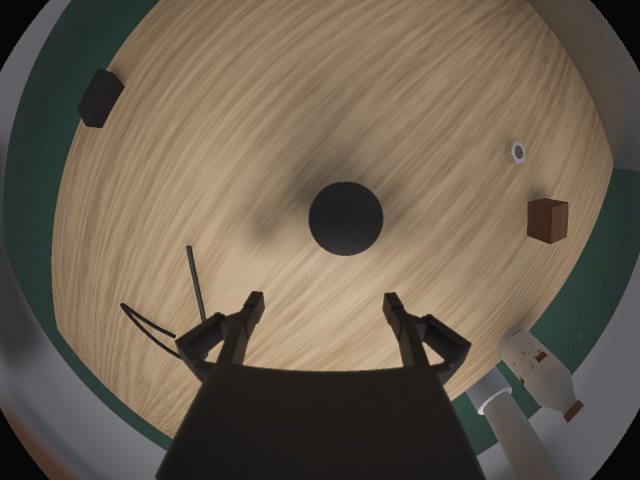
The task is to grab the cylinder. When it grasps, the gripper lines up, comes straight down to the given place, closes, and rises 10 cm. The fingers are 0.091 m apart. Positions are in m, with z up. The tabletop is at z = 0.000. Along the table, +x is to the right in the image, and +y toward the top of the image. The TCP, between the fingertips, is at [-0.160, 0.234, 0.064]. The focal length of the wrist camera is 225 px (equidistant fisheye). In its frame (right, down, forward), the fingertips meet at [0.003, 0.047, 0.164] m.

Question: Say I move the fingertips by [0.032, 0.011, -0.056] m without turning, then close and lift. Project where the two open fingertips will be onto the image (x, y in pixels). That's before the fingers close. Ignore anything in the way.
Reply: [309, 263] and [401, 263]

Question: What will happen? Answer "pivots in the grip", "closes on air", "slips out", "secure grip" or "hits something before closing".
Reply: closes on air

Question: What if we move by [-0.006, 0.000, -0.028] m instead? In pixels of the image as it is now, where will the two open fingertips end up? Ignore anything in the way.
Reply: [265, 284] and [369, 286]

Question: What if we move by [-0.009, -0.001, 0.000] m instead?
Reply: [253, 301] and [371, 303]

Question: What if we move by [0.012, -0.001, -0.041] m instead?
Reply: [287, 280] and [384, 280]
